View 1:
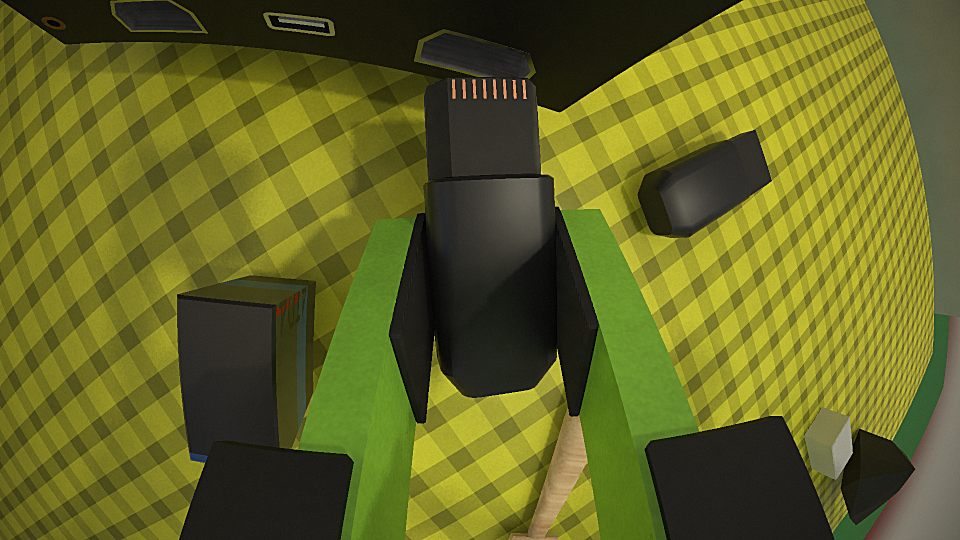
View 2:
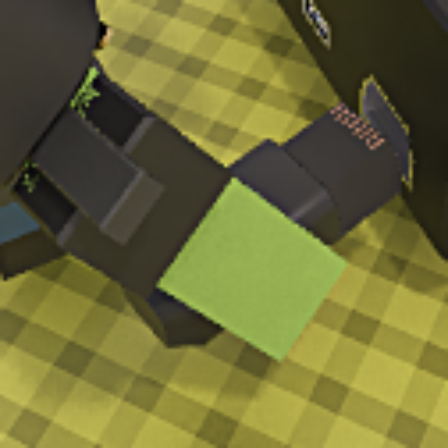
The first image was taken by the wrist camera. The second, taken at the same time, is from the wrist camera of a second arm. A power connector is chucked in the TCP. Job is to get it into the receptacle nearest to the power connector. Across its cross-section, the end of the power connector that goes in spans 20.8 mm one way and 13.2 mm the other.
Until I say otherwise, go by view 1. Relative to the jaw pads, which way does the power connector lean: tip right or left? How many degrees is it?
0°

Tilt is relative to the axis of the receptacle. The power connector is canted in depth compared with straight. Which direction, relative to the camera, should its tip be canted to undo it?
Away from the camera

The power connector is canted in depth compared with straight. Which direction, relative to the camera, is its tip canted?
Toward the camera

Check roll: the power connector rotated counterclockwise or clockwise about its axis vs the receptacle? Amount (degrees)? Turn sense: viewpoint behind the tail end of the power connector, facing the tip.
2° counterclockwise

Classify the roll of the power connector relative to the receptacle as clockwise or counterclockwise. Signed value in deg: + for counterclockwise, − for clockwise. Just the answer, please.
2

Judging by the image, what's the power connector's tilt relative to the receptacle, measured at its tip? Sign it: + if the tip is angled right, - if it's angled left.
-14°
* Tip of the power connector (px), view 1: [481, 86]
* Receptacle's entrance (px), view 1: [476, 58]
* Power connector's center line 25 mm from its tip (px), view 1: [488, 216]
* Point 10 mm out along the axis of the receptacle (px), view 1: [466, 104]
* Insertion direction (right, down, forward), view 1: [0.18, -0.98, -0.02]
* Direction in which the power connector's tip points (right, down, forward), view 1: [-0.05, -0.98, -0.19]
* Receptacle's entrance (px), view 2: [386, 126]
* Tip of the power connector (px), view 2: [367, 140]
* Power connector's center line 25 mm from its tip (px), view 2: [276, 208]
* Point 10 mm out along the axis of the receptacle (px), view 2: [344, 140]
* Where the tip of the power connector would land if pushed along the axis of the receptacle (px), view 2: [391, 132]
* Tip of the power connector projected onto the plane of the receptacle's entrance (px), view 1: [486, 61]

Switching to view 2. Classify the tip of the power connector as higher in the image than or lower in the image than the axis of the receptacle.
Lower

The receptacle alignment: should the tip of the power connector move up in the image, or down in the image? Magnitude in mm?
1.6 mm up
